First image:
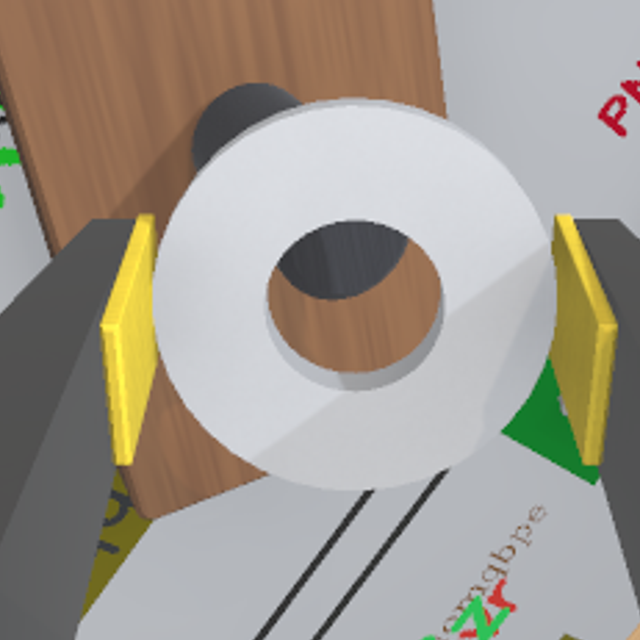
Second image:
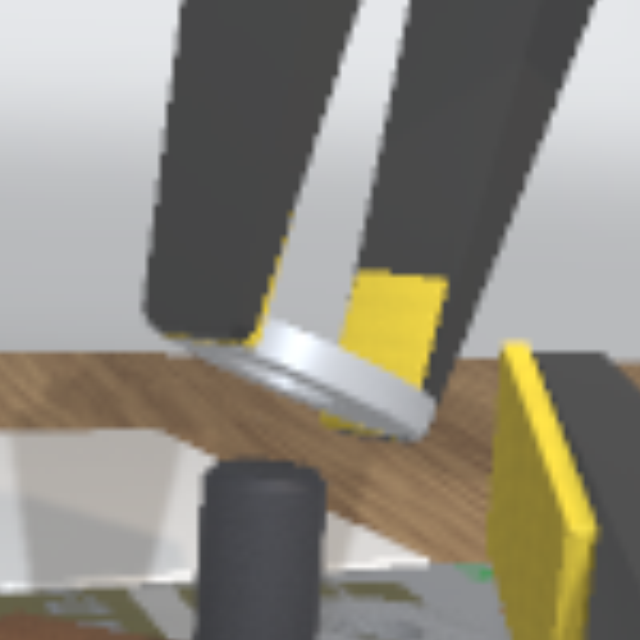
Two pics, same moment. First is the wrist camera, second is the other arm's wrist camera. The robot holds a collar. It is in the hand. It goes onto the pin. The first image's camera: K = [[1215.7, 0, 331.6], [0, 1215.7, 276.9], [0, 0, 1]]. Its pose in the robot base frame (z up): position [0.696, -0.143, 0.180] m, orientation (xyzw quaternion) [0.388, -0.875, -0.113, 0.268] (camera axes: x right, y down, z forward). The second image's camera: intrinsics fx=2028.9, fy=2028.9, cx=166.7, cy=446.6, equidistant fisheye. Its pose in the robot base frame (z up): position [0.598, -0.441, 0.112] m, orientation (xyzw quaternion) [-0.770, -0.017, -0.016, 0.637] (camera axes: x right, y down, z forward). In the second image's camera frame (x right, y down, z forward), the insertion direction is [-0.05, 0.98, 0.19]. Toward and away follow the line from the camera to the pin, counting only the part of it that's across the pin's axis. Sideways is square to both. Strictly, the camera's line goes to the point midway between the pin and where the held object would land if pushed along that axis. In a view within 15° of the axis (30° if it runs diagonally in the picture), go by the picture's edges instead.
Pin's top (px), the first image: (350, 237)
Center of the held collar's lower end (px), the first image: (353, 292)
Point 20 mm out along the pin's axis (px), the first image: (421, 306)
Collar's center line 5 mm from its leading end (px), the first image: (354, 306)
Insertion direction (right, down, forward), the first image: [-0.38, -0.40, 0.83]
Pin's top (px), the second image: (265, 468)
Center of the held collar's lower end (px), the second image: (282, 381)
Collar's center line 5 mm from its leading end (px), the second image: (296, 351)
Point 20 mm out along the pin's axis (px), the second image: (272, 333)
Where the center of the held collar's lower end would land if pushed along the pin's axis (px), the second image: (278, 463)
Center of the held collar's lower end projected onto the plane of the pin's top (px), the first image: (314, 250)
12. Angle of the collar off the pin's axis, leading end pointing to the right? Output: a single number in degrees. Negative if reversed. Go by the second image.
-20
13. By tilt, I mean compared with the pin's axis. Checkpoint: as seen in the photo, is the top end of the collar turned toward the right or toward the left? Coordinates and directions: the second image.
right
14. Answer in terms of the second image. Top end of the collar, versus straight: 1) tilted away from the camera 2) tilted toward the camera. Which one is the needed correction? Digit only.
2
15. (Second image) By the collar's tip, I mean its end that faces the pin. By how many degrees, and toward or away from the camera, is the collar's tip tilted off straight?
14 degrees, toward the camera.
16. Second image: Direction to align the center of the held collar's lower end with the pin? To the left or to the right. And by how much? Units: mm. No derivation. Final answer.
1.9 mm left
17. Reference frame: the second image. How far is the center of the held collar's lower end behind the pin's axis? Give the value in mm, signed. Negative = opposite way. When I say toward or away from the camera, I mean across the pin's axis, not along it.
+4.5
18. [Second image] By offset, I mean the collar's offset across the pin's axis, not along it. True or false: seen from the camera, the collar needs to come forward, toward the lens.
True
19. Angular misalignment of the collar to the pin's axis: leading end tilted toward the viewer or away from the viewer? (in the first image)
Away
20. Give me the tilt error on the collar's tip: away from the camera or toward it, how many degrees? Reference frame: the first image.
Away from the camera, 22°
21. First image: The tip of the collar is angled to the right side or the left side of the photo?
It is angled to the right side.
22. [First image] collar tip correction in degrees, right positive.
-11
